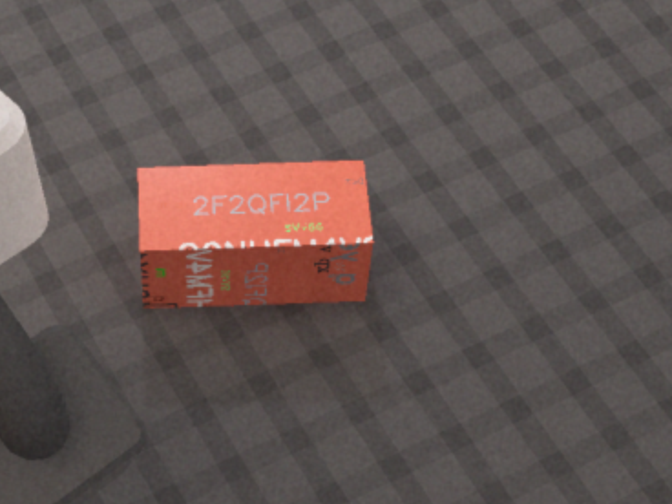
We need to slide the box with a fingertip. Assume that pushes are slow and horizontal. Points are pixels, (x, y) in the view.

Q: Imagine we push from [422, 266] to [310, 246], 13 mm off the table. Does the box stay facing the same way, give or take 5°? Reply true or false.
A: true
